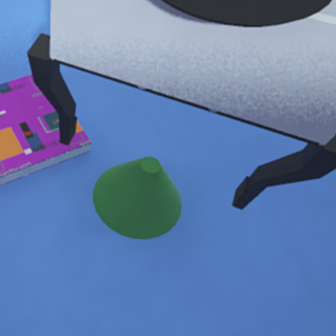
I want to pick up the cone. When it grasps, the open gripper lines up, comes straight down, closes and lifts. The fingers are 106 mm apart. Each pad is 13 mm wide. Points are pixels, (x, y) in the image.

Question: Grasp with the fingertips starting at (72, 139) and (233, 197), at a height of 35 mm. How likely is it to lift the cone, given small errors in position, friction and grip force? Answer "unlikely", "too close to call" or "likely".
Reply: too close to call
